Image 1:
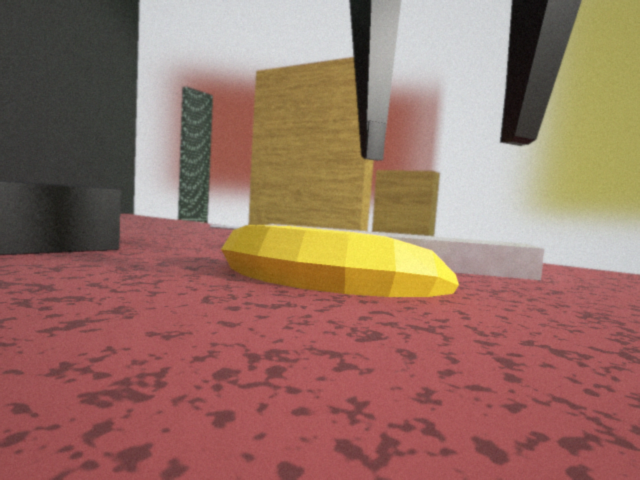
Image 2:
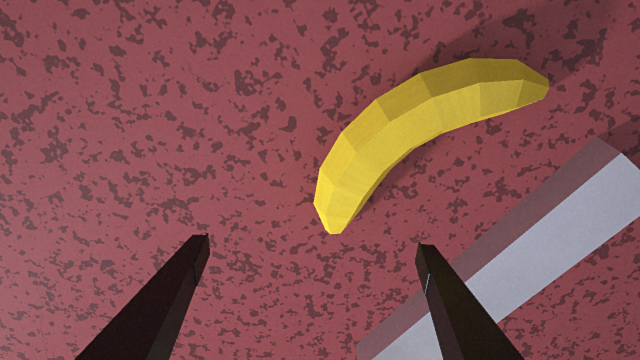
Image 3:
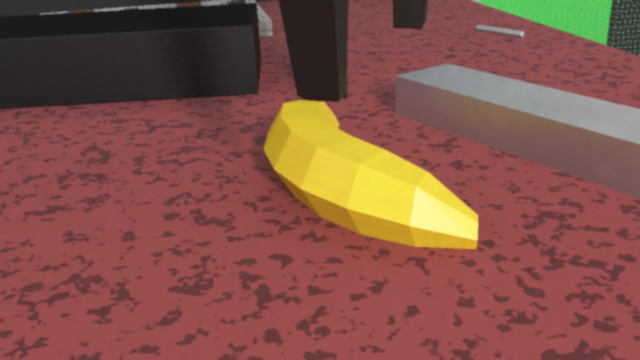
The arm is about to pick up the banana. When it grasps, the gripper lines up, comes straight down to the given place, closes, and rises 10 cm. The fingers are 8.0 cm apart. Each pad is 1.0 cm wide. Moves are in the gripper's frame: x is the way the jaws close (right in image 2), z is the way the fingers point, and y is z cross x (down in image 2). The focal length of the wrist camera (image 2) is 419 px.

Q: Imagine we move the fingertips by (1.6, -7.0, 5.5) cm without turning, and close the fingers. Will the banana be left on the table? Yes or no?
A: Yes

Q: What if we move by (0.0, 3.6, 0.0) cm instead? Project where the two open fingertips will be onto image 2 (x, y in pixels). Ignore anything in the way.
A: (215, 313) and (402, 321)

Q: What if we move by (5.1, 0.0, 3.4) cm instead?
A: (338, 204) and (512, 211)
